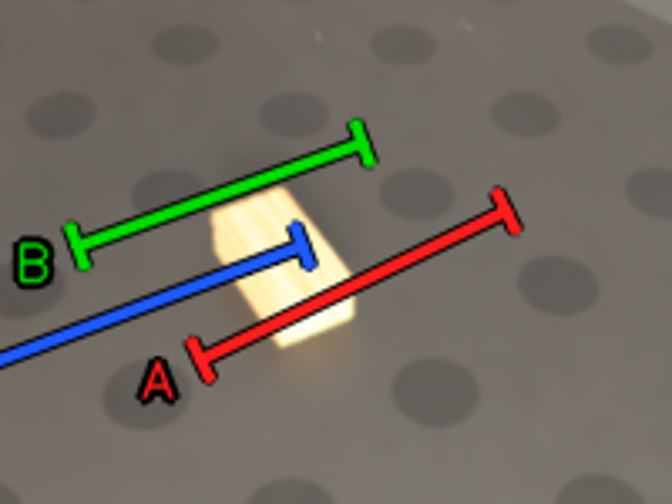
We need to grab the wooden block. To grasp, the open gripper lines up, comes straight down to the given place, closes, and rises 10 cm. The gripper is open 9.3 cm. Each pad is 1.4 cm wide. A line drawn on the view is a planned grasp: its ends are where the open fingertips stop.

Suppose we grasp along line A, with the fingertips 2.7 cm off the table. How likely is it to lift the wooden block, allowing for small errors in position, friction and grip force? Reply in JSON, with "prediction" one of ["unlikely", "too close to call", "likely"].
{"prediction": "unlikely"}
